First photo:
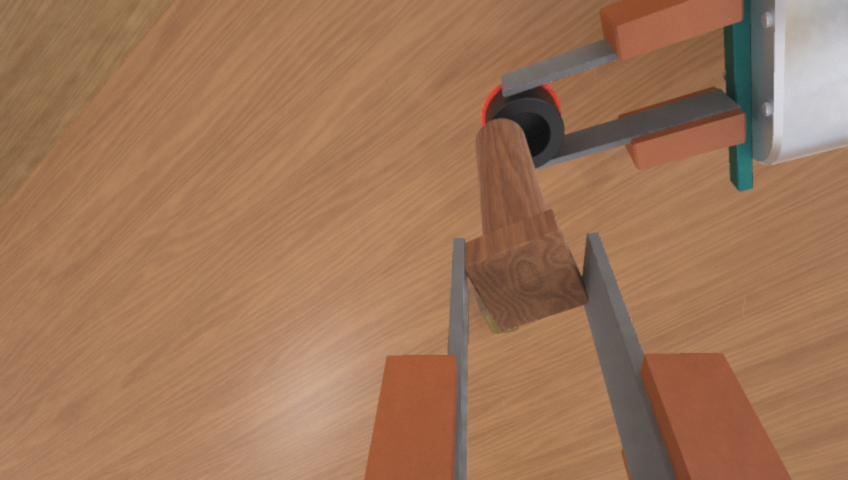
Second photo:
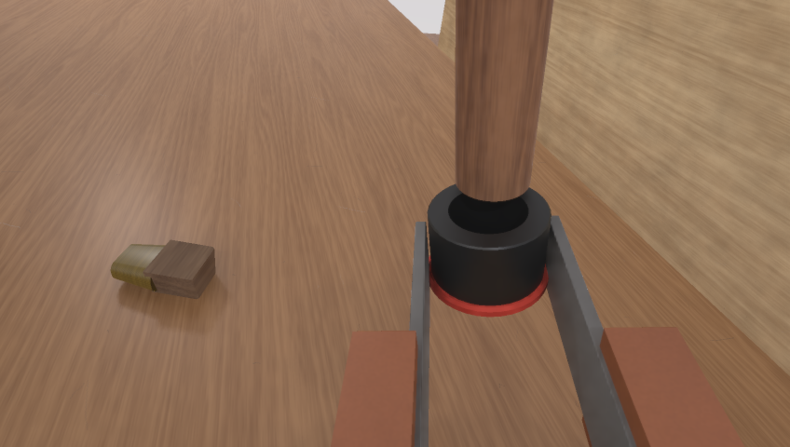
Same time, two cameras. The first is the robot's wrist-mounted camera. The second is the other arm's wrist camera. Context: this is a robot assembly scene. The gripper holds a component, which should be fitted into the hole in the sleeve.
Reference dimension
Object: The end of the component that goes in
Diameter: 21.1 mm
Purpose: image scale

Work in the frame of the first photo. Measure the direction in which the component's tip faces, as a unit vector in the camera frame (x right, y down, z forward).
[0.06, -0.56, 0.83]
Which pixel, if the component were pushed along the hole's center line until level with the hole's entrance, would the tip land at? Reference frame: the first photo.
[499, 139]
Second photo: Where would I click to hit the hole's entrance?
[487, 209]
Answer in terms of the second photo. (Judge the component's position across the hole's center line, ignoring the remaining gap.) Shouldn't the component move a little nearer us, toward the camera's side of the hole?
Yes
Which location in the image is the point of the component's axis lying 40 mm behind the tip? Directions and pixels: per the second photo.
[501, 34]
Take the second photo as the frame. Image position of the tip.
[492, 179]
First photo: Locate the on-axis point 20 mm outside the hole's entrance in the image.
[529, 157]
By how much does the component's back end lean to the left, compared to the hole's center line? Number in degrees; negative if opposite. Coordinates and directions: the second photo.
-2
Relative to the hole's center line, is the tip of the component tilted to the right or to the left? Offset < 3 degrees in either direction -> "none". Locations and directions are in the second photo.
none
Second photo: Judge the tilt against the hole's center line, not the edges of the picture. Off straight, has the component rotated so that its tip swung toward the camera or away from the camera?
Away from the camera
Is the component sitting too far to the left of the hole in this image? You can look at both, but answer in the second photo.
No
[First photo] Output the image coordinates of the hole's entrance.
[524, 136]
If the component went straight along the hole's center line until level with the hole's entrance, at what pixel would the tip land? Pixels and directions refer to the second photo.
[491, 188]
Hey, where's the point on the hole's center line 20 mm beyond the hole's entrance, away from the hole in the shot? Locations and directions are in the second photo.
[489, 143]
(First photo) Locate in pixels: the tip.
[500, 142]
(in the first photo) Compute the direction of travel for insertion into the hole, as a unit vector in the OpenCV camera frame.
[0.09, -0.58, 0.81]
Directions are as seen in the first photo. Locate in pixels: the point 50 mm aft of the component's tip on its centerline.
[511, 199]
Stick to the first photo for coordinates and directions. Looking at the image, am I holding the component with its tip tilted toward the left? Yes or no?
Yes
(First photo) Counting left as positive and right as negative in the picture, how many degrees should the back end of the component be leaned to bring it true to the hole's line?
2°
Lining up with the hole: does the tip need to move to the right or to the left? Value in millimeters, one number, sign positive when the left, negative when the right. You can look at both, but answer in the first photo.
-11
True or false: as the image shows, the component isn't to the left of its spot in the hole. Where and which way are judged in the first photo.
False
